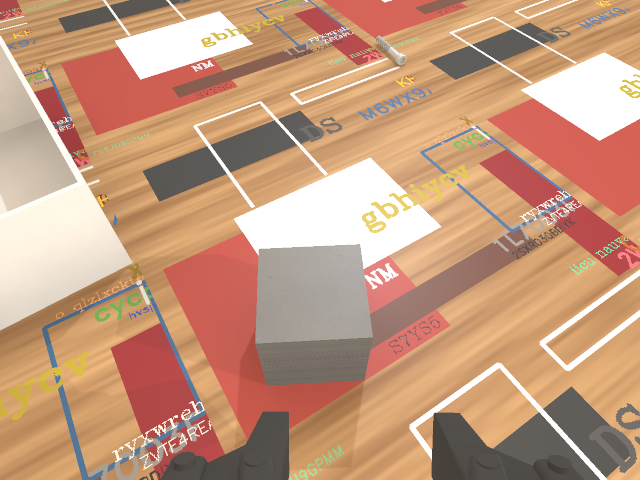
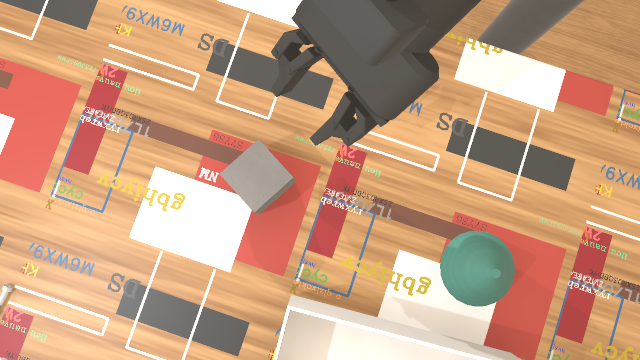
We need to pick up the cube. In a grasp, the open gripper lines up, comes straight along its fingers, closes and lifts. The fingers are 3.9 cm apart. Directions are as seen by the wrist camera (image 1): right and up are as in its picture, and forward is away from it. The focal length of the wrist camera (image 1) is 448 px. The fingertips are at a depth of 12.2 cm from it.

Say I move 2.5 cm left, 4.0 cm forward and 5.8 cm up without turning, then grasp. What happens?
The fingers miss it, and close on air.

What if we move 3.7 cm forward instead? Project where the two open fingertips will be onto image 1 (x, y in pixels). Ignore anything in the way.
[296, 396] and [406, 397]

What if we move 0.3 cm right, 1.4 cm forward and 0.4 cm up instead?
[302, 410] and [431, 411]
